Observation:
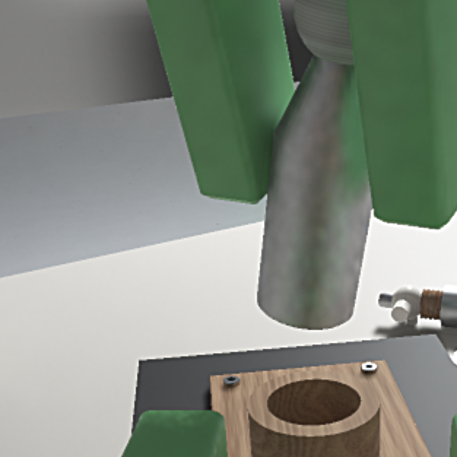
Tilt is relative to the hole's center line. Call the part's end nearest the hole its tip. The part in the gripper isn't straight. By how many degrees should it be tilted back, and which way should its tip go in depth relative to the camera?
6.1°, tip toward the camera

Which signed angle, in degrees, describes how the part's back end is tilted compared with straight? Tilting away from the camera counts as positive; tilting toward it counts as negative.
-6.1°

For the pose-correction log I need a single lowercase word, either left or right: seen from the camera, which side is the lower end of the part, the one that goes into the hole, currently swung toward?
left

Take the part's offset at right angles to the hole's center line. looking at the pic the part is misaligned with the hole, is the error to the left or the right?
to the left

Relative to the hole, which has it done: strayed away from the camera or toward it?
toward

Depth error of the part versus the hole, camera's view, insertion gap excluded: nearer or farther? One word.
nearer

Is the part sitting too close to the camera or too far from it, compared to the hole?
Too close
